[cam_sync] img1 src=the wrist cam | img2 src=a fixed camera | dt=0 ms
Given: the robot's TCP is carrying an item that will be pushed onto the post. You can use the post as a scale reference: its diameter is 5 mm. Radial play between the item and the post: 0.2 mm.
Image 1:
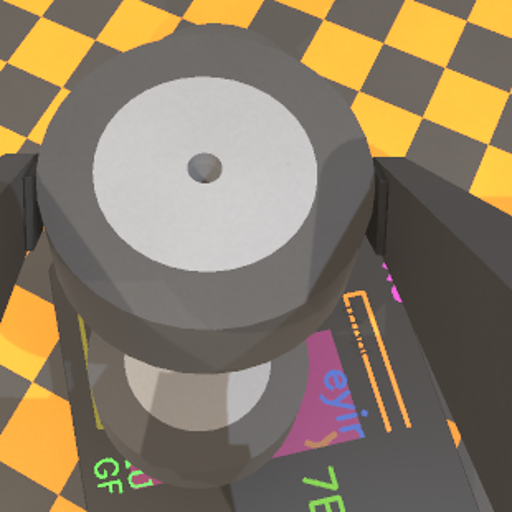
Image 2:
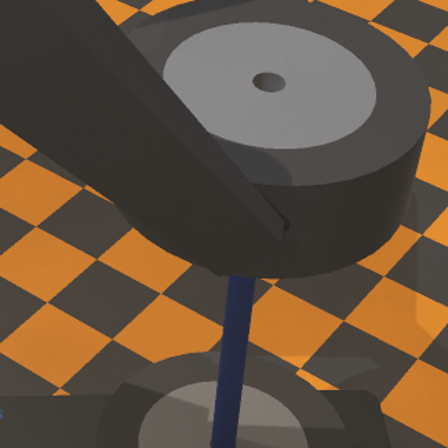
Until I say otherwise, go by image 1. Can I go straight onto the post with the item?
Yes. It's lined up and straight, so push it straight on.
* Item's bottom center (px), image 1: [202, 226]
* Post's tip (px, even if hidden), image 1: [200, 279]
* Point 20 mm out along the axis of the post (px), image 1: [201, 235]
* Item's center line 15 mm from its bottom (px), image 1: [204, 183]
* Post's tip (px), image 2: [242, 274]
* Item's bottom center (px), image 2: [254, 176]
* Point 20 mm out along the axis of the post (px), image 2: [252, 189]
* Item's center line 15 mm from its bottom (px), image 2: [265, 106]
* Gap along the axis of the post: 22.9 mm
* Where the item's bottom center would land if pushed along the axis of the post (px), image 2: [243, 274]
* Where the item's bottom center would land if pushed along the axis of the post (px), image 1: [200, 278]
